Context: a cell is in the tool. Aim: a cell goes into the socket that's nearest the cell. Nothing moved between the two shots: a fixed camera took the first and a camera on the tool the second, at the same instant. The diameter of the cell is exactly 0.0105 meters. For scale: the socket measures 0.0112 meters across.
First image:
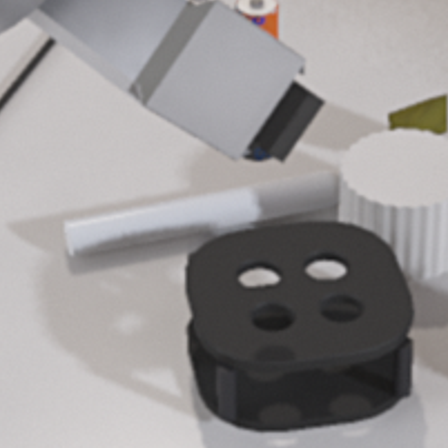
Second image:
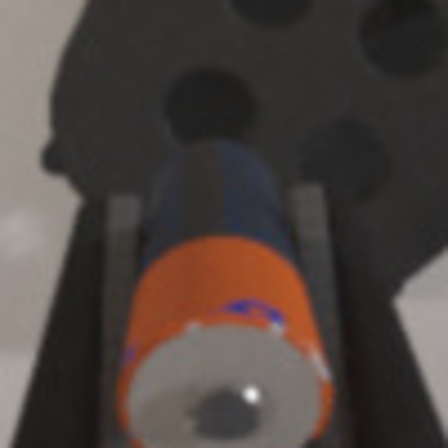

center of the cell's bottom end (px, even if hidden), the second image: x=214, y=194
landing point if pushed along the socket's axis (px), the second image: x=210, y=112
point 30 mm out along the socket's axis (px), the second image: x=212, y=167
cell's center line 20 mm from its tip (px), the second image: x=218, y=263
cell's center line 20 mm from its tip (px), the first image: x=257, y=85
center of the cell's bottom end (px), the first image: x=258, y=150
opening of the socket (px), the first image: x=259, y=272

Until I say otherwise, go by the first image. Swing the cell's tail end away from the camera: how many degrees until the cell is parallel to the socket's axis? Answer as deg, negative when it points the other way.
0
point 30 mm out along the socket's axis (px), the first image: x=258, y=182
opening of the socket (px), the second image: x=210, y=112
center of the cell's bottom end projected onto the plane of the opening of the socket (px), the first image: x=259, y=272

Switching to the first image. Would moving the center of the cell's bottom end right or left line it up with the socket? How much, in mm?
0.0 mm
